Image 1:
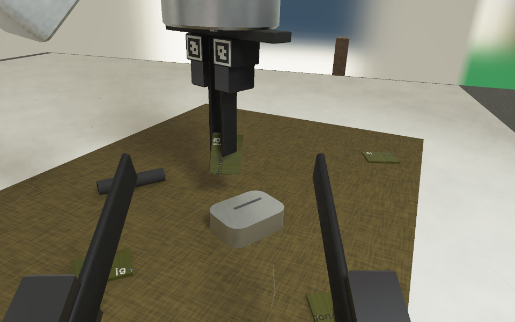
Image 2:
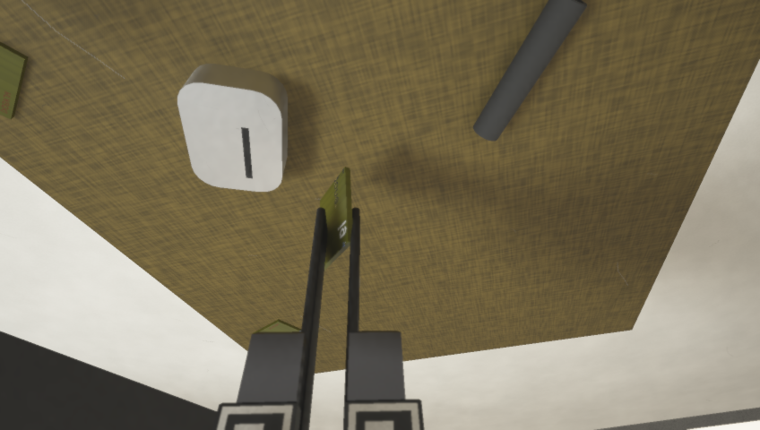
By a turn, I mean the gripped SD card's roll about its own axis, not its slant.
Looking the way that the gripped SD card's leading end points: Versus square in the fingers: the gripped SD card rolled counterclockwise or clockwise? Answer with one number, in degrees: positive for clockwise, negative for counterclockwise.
28.7
